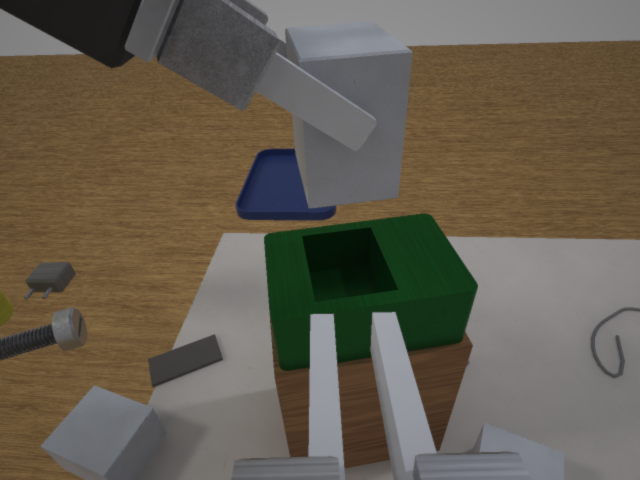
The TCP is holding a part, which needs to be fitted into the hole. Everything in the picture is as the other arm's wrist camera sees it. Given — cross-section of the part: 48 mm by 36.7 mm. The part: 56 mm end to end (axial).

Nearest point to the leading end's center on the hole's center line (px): (345, 174)
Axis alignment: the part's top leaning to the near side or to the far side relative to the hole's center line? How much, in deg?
Near side, 0.6°
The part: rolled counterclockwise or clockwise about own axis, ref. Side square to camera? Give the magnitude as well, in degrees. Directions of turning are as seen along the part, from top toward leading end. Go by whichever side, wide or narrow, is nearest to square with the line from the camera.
Counterclockwise, 11.4°
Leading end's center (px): (342, 175)
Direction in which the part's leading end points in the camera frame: [0.04, 0.78, 0.63]
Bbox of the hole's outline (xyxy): [301, 227, 398, 302]
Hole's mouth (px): (345, 260)
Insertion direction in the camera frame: [0.04, 0.78, 0.62]
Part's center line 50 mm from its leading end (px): (341, 56)
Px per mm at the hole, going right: 1.9
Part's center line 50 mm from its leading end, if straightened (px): (341, 56)
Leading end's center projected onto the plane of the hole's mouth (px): (342, 261)
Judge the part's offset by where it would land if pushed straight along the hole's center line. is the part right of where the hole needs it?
no
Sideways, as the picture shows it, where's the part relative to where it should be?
Too far left
